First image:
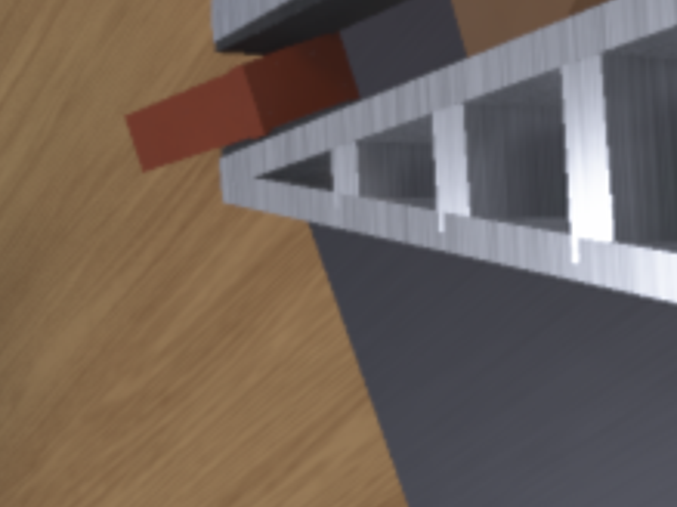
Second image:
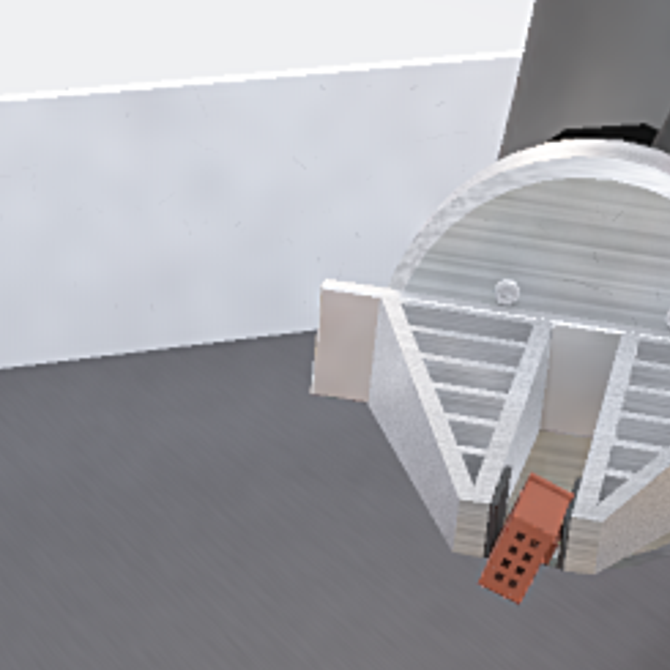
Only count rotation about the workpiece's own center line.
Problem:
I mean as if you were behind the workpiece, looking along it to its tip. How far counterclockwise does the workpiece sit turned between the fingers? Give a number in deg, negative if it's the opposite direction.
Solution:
19
